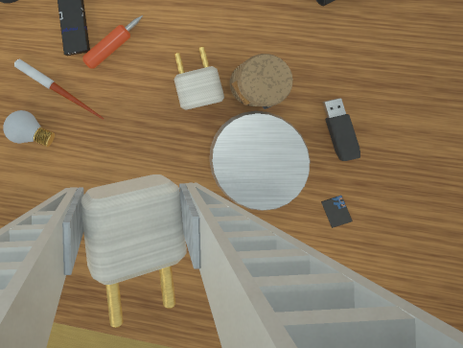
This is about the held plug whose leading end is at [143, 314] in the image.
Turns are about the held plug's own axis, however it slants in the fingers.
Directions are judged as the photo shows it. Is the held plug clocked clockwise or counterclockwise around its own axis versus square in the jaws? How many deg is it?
Counterclockwise, 17.3 degrees
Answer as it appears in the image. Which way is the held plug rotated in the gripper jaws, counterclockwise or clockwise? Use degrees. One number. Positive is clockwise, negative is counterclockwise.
-17.3
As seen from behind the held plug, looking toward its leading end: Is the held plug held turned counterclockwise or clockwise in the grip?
Counterclockwise
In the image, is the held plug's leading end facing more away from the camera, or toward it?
Away
